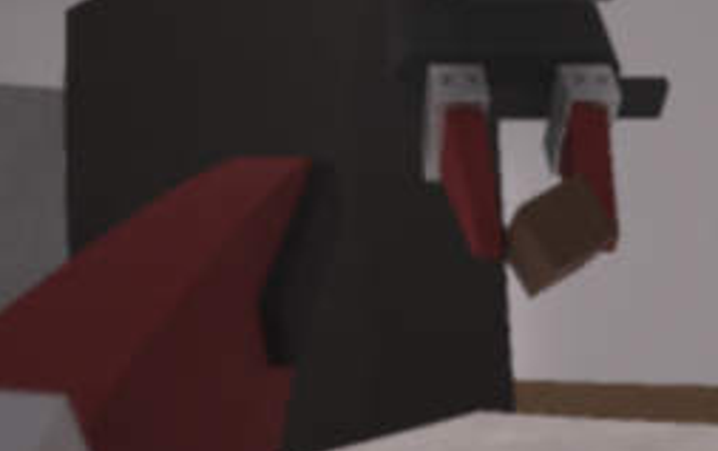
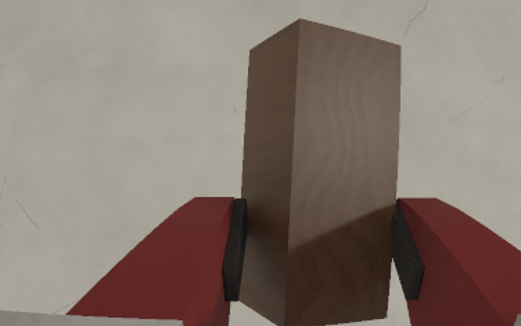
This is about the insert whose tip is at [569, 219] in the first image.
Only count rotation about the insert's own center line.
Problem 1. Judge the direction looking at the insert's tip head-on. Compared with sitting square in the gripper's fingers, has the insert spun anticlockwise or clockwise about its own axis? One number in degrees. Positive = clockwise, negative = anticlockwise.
-27

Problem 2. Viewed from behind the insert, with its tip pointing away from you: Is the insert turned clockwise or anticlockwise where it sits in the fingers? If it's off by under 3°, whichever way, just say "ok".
Clockwise
